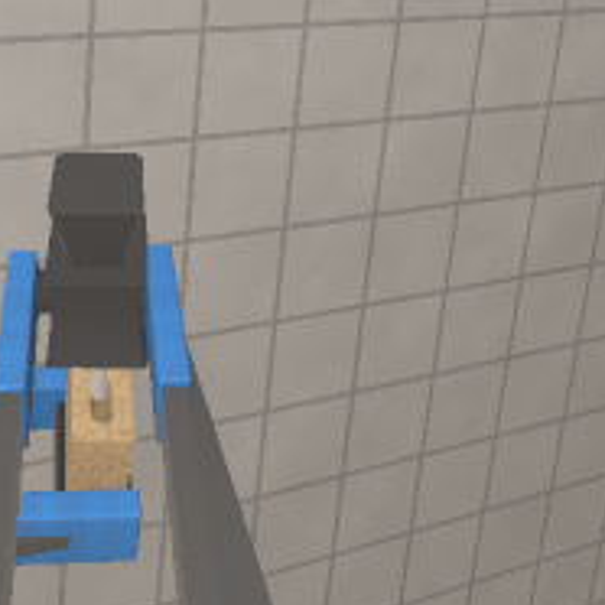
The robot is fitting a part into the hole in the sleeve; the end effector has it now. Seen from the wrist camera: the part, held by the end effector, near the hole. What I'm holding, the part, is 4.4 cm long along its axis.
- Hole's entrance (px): (101, 396)
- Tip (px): (98, 379)
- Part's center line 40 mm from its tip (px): (97, 199)
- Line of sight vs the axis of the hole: 40°
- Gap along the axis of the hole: 10 mm
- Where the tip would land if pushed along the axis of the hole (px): (93, 416)

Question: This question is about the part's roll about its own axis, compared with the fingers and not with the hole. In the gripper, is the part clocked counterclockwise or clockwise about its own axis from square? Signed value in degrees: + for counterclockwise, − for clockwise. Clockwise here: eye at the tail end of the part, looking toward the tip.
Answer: -3

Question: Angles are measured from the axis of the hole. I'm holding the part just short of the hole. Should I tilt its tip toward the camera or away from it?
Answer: Away from the camera.

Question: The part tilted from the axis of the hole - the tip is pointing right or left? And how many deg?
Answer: Right, 7°

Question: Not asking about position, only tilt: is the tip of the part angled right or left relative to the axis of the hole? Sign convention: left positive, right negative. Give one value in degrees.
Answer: -7

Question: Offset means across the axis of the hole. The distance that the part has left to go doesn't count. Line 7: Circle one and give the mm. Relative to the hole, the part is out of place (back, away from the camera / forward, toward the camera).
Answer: Forward, toward the camera, 5 mm

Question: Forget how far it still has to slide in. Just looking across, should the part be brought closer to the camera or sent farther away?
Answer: farther away
